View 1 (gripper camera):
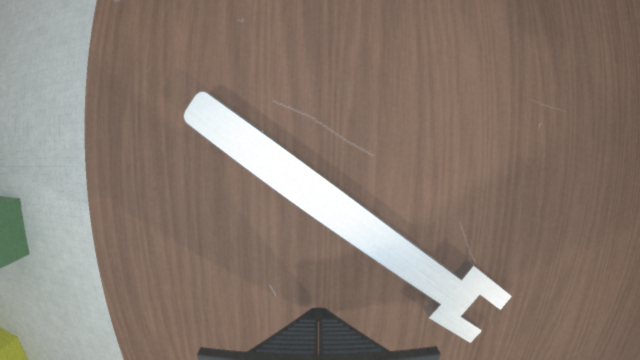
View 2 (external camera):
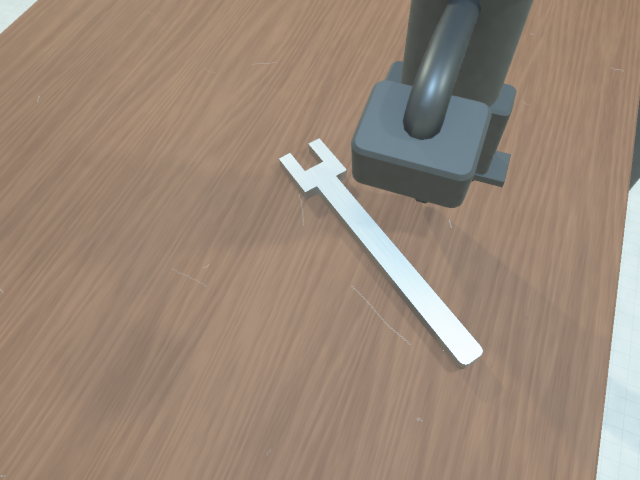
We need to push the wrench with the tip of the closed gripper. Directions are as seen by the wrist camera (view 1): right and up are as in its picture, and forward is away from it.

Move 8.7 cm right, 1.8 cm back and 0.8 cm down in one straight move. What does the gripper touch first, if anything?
Nothing

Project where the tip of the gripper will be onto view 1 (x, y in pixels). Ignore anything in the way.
(483, 328)

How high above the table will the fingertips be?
2.4 cm
